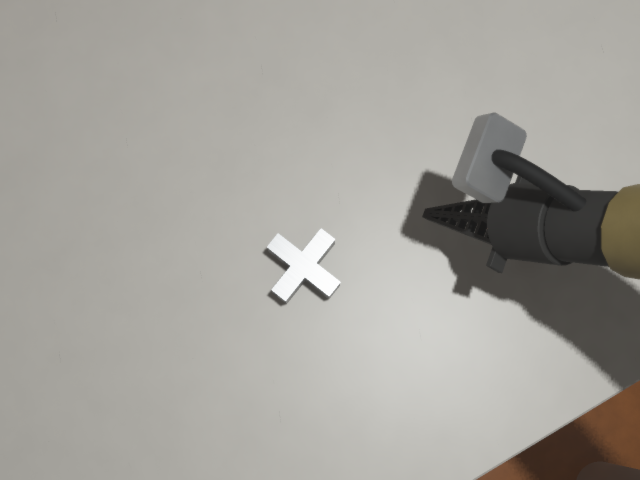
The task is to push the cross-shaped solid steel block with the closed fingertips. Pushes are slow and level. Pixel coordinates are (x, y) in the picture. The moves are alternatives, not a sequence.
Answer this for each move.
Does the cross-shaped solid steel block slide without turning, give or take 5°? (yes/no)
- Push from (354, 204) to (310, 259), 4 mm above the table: yes
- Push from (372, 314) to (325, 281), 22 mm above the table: yes
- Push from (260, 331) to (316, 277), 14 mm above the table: no
